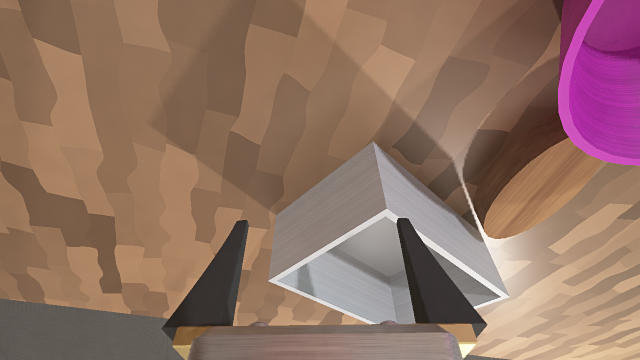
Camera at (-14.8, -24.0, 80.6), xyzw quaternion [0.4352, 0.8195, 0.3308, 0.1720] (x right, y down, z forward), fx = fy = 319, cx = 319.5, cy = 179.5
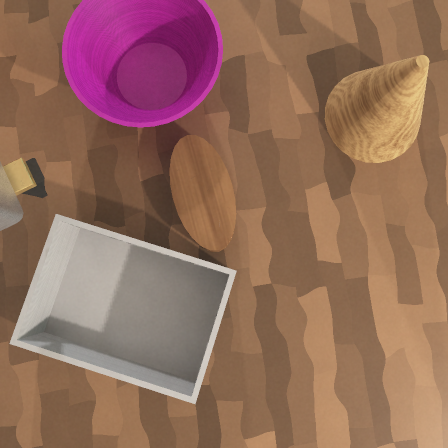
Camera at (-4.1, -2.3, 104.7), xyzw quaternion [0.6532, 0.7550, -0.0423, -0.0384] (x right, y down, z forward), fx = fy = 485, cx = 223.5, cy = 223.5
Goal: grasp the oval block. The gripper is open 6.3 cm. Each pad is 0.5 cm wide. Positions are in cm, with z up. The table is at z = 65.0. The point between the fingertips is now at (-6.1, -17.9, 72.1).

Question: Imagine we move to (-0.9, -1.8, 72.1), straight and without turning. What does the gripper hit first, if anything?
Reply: Nothing
